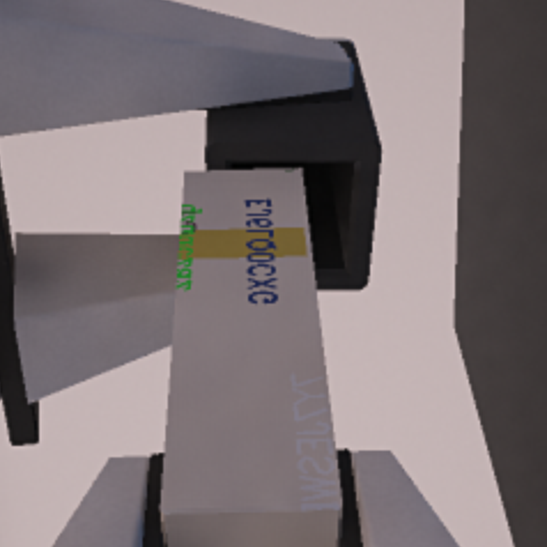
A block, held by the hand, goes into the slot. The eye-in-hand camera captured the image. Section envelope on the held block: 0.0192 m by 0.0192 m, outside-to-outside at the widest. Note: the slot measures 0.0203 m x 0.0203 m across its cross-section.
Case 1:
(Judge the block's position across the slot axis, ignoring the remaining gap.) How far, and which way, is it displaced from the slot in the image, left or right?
7.9 mm left
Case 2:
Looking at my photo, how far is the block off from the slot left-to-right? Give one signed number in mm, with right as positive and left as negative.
-7.9 mm
